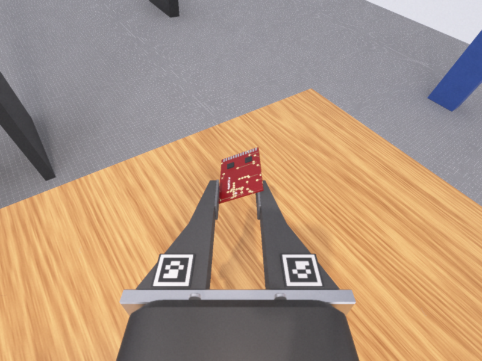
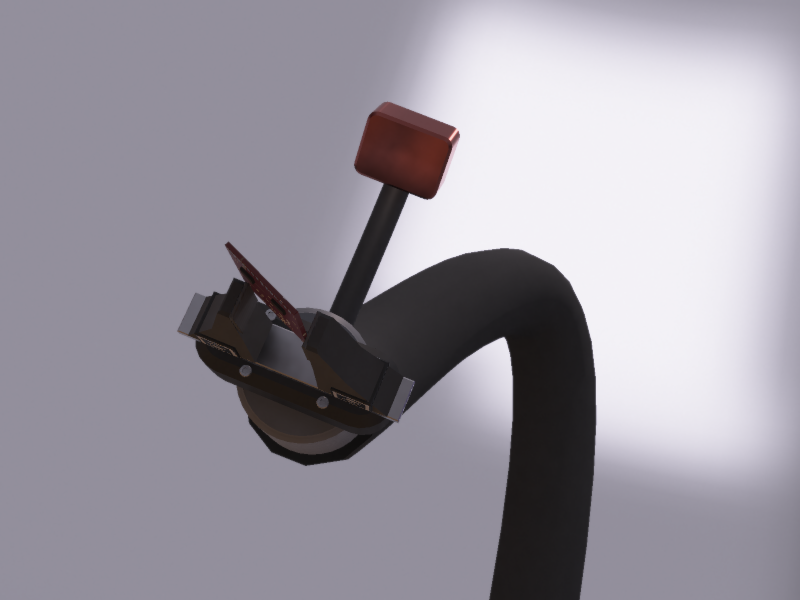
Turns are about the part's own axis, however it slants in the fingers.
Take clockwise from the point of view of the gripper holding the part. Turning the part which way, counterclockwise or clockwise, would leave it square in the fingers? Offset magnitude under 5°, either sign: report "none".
clockwise
